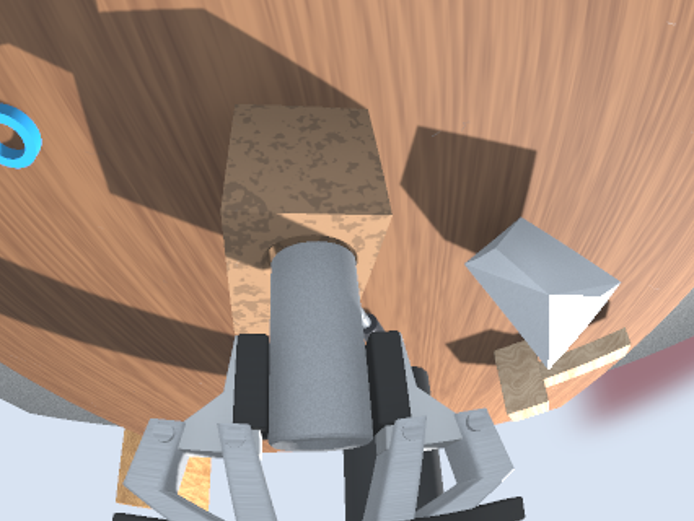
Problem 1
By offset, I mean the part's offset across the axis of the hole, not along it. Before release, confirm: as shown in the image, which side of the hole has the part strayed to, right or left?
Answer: Right
